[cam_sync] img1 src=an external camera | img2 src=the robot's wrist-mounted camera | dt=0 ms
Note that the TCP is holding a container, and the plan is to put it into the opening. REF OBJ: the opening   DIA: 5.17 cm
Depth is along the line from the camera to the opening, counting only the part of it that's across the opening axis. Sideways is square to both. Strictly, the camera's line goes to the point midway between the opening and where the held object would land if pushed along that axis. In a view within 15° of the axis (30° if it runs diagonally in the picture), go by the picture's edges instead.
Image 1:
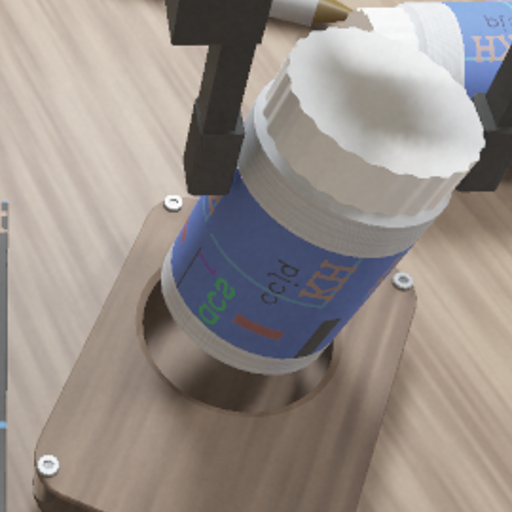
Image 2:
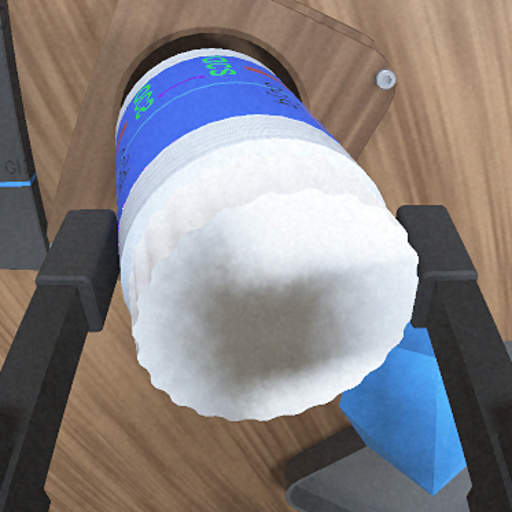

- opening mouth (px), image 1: (238, 326)
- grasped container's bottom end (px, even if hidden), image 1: (243, 302)
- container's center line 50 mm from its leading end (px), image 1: (332, 175)
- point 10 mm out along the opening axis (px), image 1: (245, 305)
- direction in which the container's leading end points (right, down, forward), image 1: [-0.23, 0.58, 0.78]
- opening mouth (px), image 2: (210, 124)
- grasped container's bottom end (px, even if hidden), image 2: (206, 135)
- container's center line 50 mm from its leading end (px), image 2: (248, 237)
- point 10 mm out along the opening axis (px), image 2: (207, 139)
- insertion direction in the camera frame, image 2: [-0.02, -0.57, 0.82]
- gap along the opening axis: 9.8 mm
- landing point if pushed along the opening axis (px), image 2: (209, 120)
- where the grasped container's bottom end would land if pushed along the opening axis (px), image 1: (236, 322)
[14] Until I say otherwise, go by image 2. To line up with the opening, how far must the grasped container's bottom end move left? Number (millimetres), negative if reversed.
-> -0.5
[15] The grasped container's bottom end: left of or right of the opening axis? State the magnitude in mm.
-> left, 0.5 mm
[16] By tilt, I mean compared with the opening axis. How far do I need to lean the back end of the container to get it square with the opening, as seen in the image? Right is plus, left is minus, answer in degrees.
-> -13°
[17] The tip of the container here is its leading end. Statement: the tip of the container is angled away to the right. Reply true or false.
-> false
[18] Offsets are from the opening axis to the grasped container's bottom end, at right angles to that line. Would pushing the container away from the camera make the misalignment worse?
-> No
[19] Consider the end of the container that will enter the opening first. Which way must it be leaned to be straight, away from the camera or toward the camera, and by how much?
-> Toward the camera, 5°
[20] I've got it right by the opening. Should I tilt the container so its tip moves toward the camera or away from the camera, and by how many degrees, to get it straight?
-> Tip toward the camera, 5°
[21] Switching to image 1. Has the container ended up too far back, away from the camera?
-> Yes
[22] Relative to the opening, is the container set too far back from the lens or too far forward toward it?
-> Too far back from the lens, 1.0 mm.
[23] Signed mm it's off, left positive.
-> 0.7 mm
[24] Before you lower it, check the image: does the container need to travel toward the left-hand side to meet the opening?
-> No
